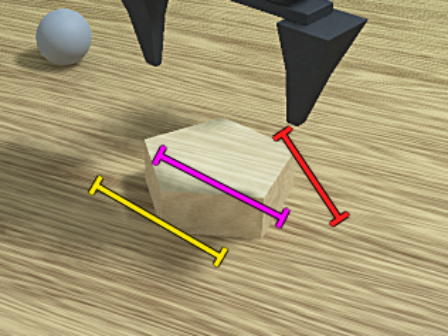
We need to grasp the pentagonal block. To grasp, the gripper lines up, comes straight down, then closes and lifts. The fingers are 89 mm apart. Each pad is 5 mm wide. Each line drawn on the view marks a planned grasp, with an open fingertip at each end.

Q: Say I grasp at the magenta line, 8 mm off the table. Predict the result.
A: It's held firmly, and lifts cleanly.
